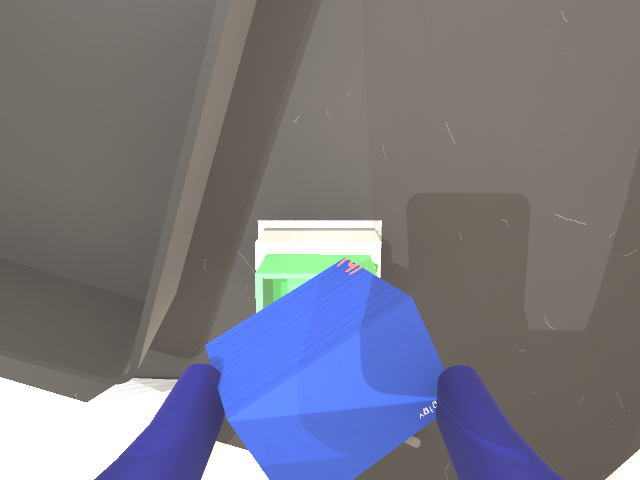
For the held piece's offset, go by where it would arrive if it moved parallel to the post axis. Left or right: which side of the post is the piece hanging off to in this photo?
left

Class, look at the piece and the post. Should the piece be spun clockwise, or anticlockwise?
clockwise

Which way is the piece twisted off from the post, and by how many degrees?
Counterclockwise, 27°

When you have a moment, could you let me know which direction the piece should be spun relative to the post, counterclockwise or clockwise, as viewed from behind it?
Clockwise

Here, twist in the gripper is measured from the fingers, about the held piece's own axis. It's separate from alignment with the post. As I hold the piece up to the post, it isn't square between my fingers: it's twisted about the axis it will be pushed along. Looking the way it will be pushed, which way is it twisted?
Counterclockwise

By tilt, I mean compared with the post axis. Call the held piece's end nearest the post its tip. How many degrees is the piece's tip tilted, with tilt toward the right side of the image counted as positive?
-21°

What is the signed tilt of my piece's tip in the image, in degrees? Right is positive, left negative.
-21°

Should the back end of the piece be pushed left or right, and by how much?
Left, 21°
